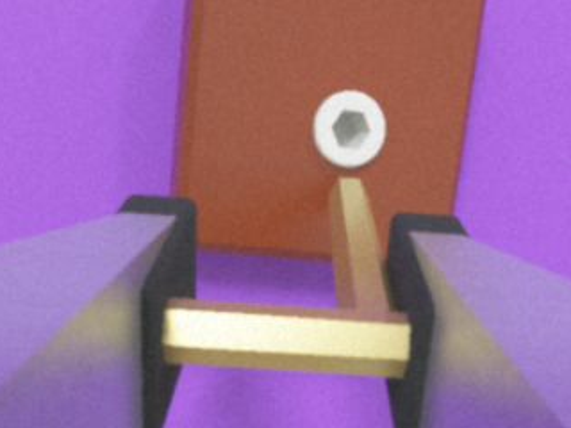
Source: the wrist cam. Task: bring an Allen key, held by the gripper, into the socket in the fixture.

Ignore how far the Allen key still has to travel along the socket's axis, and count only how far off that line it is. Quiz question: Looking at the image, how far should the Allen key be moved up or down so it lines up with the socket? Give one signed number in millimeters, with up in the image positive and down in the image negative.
+11.1 mm

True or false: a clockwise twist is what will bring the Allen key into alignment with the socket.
True

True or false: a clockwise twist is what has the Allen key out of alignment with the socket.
False

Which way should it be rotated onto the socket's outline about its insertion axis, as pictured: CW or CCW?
CW

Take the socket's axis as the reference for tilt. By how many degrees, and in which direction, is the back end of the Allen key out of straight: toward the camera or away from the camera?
14°, toward the camera

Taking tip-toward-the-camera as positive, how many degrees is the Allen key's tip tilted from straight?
-14 degrees

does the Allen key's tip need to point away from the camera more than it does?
no

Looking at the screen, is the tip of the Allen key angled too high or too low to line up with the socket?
Too high

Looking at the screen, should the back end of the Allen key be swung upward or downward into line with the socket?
upward

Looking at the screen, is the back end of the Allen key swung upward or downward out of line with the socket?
downward
